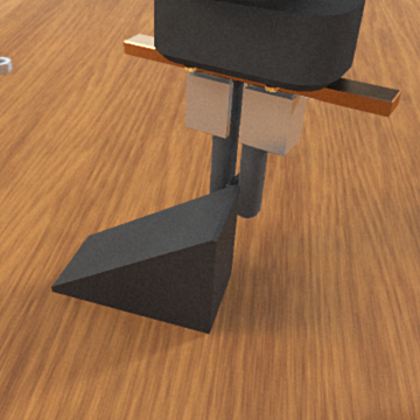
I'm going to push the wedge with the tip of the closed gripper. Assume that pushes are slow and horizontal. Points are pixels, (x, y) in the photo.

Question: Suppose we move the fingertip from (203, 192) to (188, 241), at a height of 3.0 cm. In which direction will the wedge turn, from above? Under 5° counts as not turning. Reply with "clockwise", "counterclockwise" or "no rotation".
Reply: clockwise
